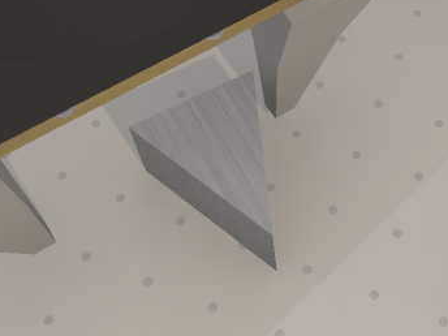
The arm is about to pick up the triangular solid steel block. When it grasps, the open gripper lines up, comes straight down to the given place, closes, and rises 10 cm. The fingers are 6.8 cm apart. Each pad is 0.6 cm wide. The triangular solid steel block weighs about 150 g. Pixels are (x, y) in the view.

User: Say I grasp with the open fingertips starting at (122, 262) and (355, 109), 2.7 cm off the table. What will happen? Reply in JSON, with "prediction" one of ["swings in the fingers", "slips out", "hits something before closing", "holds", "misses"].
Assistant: {"prediction": "misses"}
